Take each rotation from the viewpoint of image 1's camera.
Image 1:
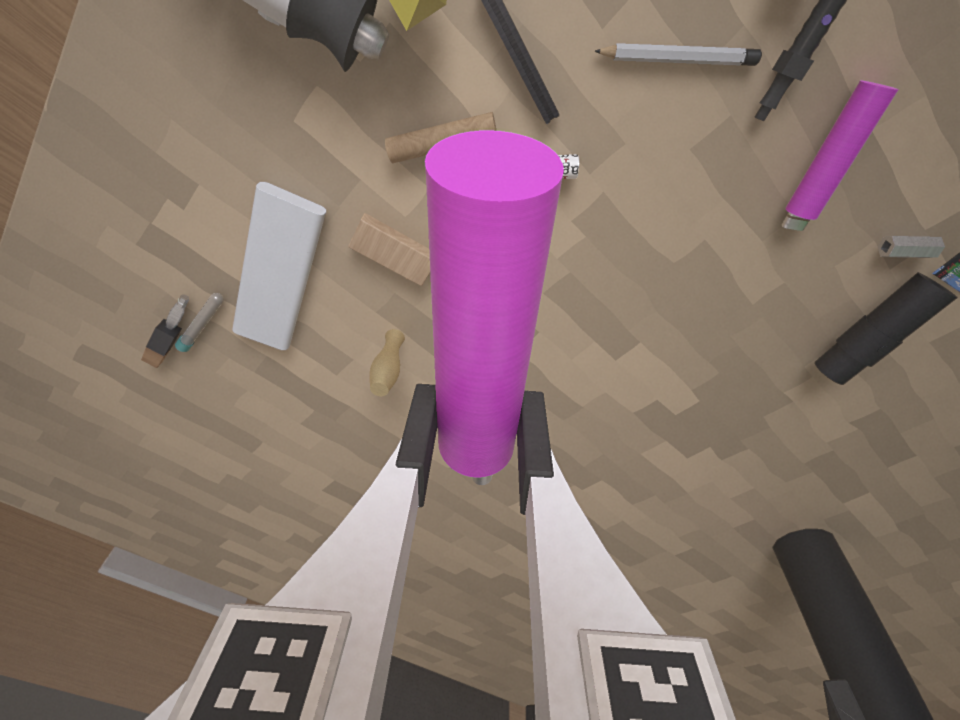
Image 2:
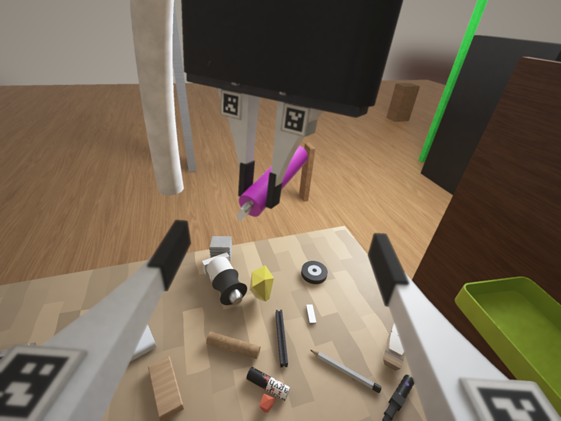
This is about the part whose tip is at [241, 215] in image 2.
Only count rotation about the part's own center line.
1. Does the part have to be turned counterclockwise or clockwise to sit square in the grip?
clockwise
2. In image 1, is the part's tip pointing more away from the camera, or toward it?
away
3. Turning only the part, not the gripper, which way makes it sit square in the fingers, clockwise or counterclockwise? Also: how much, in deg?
clockwise, 25 degrees
